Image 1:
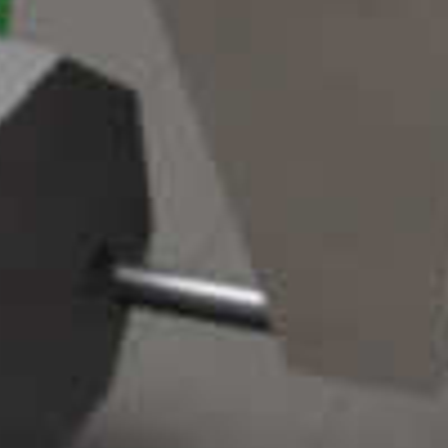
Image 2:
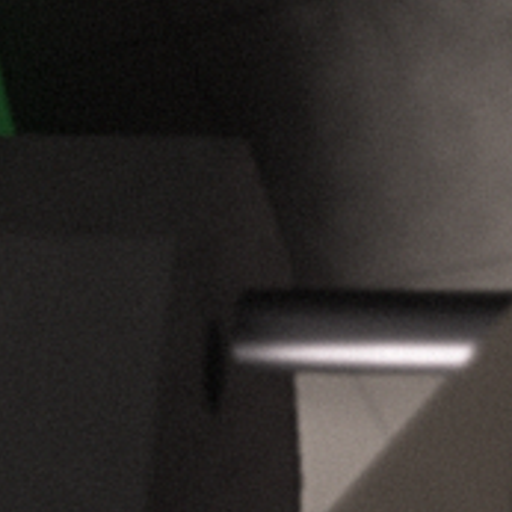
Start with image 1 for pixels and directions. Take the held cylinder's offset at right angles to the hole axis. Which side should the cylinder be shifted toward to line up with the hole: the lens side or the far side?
the lens side
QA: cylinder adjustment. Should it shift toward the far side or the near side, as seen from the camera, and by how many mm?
Near side, 2 mm
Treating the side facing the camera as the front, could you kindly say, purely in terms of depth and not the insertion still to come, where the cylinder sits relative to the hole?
Behind it
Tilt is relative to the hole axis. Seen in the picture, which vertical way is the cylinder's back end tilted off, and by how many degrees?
Up, 5°
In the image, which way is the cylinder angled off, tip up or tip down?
Tip down
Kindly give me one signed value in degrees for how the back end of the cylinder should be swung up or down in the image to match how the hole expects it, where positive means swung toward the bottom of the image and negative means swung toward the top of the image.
+5°
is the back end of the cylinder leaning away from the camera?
yes
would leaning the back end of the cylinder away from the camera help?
no
